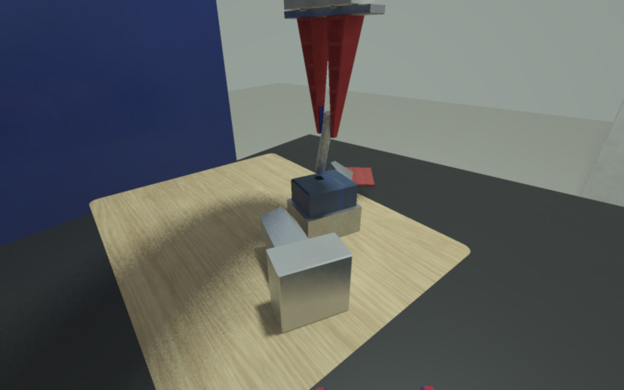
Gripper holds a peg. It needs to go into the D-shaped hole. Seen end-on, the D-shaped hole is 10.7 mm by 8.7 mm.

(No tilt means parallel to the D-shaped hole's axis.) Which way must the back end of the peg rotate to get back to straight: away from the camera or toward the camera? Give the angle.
Away from the camera, 14°

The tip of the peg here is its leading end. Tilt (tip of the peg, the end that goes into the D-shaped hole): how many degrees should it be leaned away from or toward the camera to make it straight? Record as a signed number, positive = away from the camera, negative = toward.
-14°

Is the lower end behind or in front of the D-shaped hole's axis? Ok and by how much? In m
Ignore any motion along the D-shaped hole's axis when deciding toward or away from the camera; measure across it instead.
Can't tell exactly from this view: somewhere between 0.0030 m in front and 0.0080 m behind. A closer look or another angle would help.

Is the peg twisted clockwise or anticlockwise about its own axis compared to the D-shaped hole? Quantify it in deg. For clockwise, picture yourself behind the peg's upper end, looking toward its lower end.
Unclear from this view: somewhere between 6° clockwise and 44° anticlockwise. I'd look again from closer, or from another side.
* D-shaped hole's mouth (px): (319, 177)
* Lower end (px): (319, 171)
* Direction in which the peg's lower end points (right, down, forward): [-0.12, 0.74, 0.66]
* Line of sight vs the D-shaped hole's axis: 65°
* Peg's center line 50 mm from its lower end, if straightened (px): (320, 123)
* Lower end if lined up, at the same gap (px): (319, 172)
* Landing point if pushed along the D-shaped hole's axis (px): (319, 177)
